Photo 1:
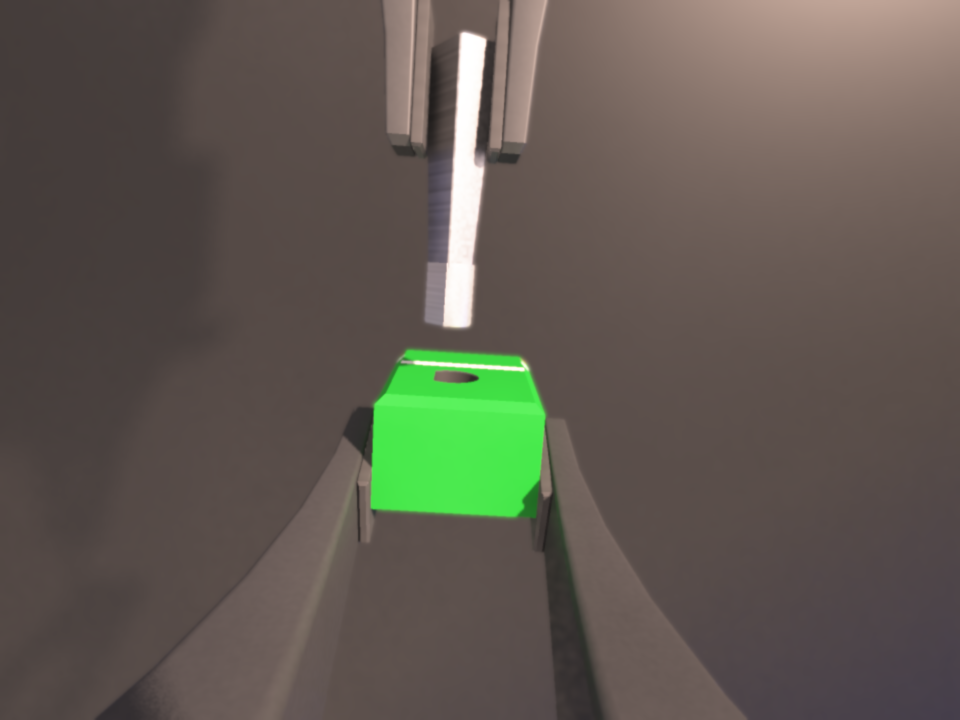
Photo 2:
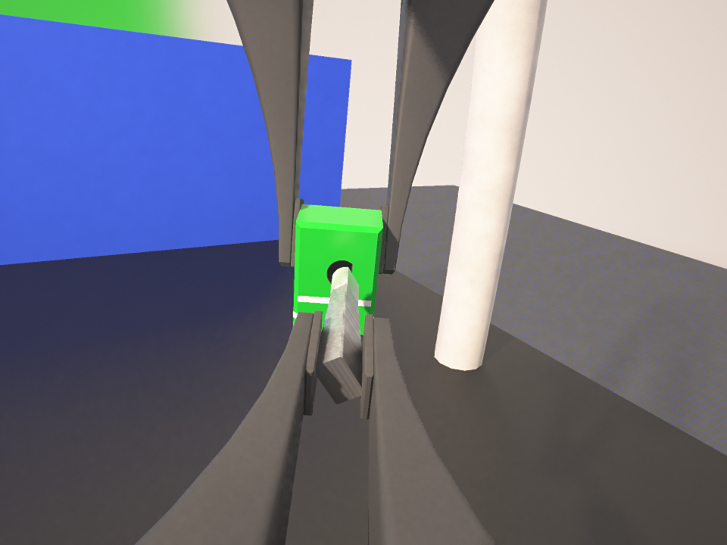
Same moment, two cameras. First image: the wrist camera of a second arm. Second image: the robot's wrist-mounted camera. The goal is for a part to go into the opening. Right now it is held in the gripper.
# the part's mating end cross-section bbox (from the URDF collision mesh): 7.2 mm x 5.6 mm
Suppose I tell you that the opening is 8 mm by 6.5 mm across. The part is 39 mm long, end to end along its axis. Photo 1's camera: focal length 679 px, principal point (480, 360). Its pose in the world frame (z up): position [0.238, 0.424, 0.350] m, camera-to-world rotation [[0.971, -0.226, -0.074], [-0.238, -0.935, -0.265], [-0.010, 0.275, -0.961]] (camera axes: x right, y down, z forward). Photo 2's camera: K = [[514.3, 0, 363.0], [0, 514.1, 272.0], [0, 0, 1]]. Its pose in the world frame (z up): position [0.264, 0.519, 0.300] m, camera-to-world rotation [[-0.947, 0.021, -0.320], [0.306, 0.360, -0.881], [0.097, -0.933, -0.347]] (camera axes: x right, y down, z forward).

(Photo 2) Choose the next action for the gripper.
Swing the part's rear end 4° toward the viewer, pivoting on its tip. Roll it 31° clockwise, as seen from its rear end. Move the part 1.2 mm to the left and 2.8 mm away from the viewer. Then slide it straight in.
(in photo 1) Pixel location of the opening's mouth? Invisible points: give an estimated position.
(451, 376)
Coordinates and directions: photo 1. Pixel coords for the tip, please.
(446, 324)
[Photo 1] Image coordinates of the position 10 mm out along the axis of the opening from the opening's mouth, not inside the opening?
(455, 311)
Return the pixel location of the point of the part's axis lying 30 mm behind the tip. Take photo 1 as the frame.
(458, 111)
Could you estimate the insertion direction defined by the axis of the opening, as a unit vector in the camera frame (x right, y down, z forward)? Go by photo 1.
[-0.07, 0.98, 0.20]
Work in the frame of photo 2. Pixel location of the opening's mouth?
(342, 274)
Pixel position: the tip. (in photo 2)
(346, 278)
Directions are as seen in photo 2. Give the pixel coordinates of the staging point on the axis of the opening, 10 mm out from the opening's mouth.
(340, 291)
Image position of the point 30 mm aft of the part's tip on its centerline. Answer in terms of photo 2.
(341, 352)
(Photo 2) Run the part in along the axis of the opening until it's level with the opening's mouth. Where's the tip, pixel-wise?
(347, 265)
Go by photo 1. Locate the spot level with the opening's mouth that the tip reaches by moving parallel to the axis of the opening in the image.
(442, 380)
